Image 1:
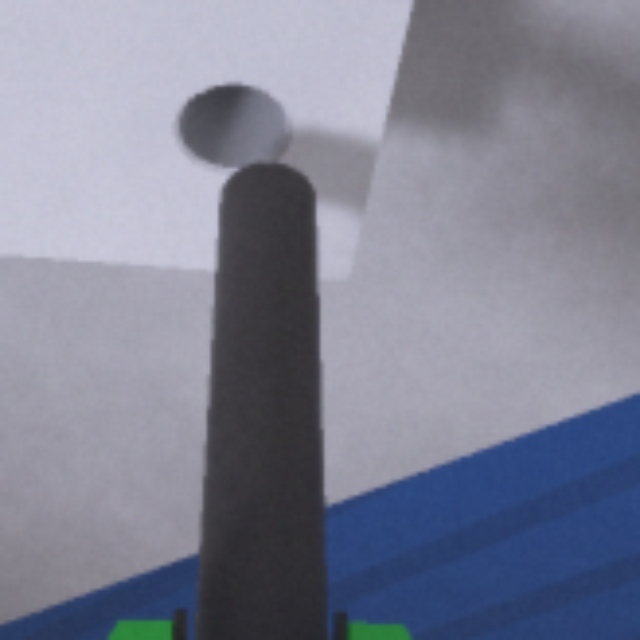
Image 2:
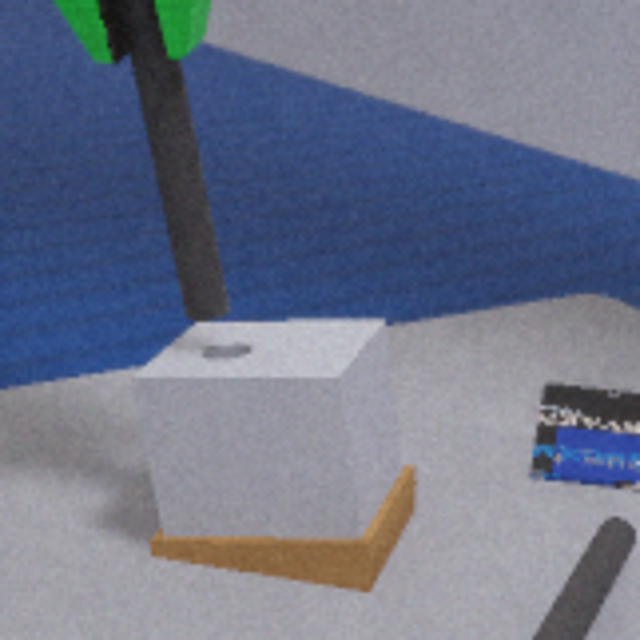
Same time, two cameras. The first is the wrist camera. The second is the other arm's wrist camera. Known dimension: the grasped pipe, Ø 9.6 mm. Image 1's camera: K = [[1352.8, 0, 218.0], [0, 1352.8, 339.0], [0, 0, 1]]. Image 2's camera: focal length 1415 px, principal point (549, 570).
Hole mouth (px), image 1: (233, 130)
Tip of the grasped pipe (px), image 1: (267, 201)
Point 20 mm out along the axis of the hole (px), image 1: (229, 272)
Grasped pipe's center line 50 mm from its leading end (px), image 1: (262, 617)
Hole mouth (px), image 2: (227, 350)
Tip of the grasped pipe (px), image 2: (208, 312)
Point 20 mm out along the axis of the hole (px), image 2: (212, 261)
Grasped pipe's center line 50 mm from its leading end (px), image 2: (160, 81)
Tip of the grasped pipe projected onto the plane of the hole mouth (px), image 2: (214, 348)
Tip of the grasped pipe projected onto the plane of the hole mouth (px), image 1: (268, 145)

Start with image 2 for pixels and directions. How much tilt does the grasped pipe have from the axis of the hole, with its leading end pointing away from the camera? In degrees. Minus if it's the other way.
7

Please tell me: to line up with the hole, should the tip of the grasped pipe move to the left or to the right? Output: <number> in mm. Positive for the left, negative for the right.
-3

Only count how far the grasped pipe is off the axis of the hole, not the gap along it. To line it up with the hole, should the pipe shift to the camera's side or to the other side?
the camera's side

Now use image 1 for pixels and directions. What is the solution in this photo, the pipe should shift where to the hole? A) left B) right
A

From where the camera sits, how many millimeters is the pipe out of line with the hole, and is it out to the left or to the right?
4 mm, to the right
